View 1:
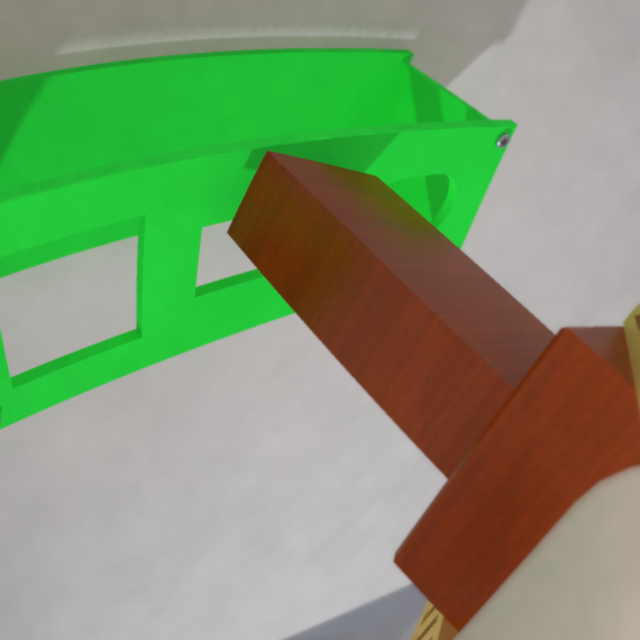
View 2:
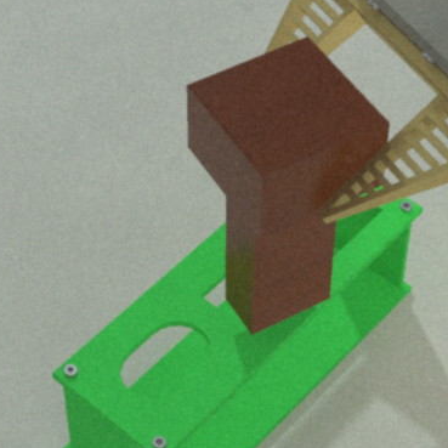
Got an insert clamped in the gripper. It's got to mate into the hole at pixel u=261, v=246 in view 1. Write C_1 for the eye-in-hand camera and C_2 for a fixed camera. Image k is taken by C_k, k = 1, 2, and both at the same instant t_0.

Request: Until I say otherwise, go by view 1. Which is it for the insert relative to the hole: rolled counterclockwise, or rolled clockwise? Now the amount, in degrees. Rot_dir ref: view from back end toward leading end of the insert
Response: clockwise, 18.5 deg

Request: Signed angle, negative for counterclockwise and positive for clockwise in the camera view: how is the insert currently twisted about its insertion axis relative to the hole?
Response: 18.5°
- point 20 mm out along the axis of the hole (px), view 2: (249, 252)
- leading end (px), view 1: (305, 201)
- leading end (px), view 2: (277, 298)

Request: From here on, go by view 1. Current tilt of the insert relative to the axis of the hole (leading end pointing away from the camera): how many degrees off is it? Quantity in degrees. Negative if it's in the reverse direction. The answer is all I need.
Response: 0.0

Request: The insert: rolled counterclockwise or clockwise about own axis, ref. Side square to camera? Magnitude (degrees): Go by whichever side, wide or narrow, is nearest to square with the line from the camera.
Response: counterclockwise, 24.2 deg
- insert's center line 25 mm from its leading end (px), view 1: (364, 259)
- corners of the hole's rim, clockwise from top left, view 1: (202, 227), (328, 199), (312, 262), (194, 297)
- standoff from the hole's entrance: 8.8 mm
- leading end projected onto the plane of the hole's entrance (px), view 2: (276, 311)
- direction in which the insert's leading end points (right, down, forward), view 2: [0.05, 0.74, 0.67]

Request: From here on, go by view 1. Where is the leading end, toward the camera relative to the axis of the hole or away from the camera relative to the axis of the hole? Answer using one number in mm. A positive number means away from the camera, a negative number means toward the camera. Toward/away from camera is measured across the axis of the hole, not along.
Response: -10.8

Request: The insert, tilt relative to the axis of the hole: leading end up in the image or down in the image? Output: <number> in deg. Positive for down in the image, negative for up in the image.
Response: 0.0
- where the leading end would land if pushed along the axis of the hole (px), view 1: (287, 183)
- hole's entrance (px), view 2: (248, 282)
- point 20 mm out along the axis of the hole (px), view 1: (301, 290)

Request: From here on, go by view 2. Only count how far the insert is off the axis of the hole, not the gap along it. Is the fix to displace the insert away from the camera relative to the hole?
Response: Yes

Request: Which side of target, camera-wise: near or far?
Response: Near.
